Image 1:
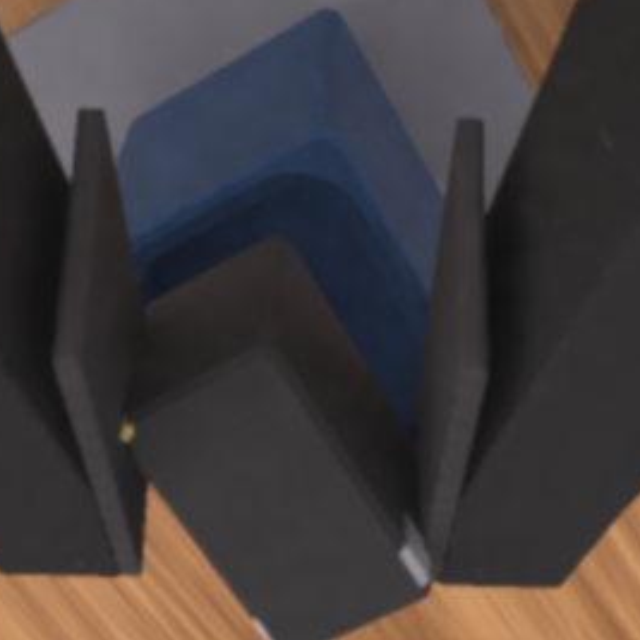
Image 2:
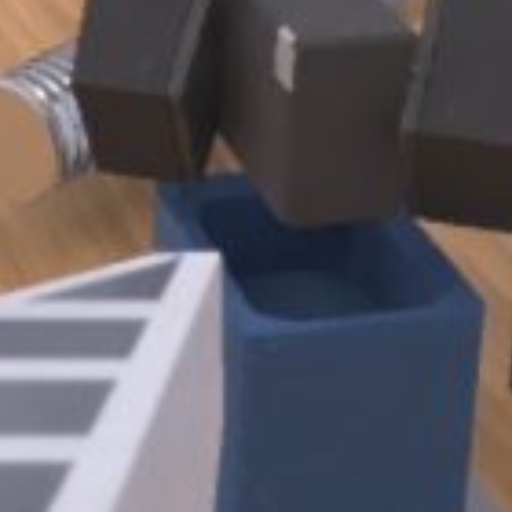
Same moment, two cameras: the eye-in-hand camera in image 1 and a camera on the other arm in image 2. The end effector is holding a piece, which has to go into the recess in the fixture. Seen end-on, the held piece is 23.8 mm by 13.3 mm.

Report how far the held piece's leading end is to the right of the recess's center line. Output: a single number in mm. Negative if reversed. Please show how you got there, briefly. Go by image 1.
Leading end at (287, 384), recess at (305, 376)
Gap along the axis ≈ 6.0 mm
Pushed straight in, it lands at (290, 351)
Its miss has a component of 16.8 px left
Scale that way ≈ 11.71 px/mm
Offset = 16.8 / 11.71 = 1.4 mm
=> -1.4
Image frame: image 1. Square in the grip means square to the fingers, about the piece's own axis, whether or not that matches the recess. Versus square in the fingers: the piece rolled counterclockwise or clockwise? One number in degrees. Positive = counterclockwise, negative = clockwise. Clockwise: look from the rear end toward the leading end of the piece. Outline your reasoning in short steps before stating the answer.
Across its leading end, its midline runs from (225, 416) to (351, 351)
Square in the fingers, that would run from (214, 382) to (361, 386)
So it's rolled about 31° counterclockwise
=> +31
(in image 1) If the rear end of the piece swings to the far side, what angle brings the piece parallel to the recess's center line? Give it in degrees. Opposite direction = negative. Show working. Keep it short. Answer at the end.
If it were straight, the piece would be seen about 27° from end-on
It's seen about 28° from end-on
Its rear end leans 28 - 27 = 1° to the far side, so its leading end points to the near side
=> -1
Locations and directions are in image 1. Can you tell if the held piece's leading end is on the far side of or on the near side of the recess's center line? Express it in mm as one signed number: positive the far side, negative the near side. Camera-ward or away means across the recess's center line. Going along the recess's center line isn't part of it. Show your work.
Image 1: leading end at (287, 384), recess at (305, 376)
Image 2: leading end at (308, 175), recess at (312, 238)
Let g be the gap along the axis, d the offset away from image 1's camera, and s the offset to the right in image 1
s ≈ -1.4 mm
In image 1 it looks 0.8 mm out along the axis: 0.45 g + 0.89 d + 0.01 s = 0.8
In image 2 it looks 6.5 mm out along the axis: 0.89 g - 0.44 d - 0.1 s = 6.5
Solving: g = 6.1 mm, d = -2.2 mm
=> -2.2
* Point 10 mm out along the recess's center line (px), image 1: (302, 432)
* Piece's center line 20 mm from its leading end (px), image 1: (277, 516)
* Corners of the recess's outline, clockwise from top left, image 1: (115, 287), (315, 176), (484, 459), (297, 549)
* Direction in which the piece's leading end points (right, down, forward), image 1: [0.02, -0.54, 0.84]
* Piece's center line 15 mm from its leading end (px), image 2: (316, 41)
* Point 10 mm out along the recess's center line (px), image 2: (318, 150)
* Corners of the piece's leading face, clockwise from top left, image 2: (222, 136), (326, 127), (400, 216), (287, 228)
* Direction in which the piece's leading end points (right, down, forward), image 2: [-0.06, 0.94, 0.35]
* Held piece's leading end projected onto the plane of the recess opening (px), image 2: (304, 227)
